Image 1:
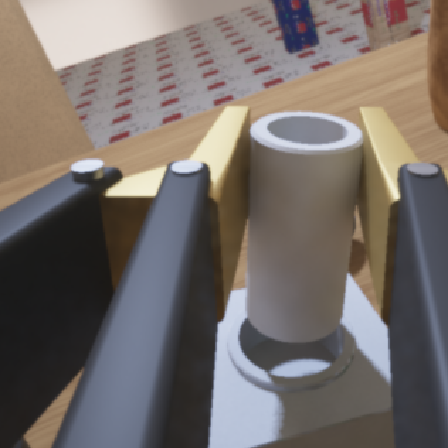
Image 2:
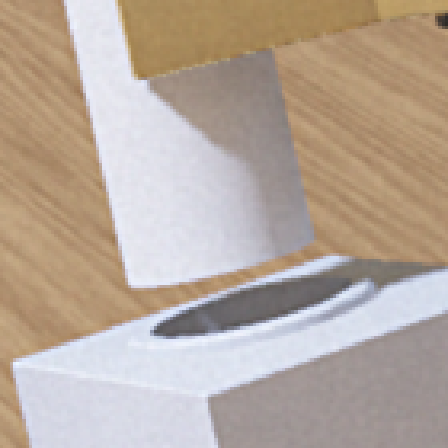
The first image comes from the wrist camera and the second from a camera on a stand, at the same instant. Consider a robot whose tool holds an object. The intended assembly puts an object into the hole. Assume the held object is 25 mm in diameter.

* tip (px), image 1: (294, 306)
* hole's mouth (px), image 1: (291, 334)
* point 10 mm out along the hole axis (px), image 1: (292, 302)
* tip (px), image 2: (222, 260)
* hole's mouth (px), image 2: (251, 306)
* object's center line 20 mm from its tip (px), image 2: (189, 113)
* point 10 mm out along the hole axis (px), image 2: (235, 233)
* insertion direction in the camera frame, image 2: [0.21, 0.98, 0.06]
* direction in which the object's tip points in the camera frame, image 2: [0.21, 0.98, 0.03]
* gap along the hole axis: 6.9 mm
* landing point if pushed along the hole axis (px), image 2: (233, 311)
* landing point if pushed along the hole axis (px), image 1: (293, 328)
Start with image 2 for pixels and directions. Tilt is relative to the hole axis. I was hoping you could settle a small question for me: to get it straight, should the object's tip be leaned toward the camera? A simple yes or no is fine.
No
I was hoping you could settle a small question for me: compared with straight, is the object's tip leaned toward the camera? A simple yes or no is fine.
Yes
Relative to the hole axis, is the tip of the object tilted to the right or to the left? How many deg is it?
0°
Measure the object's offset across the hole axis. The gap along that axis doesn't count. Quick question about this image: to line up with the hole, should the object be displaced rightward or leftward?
It should be displaced rightward.
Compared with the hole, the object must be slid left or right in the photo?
Right
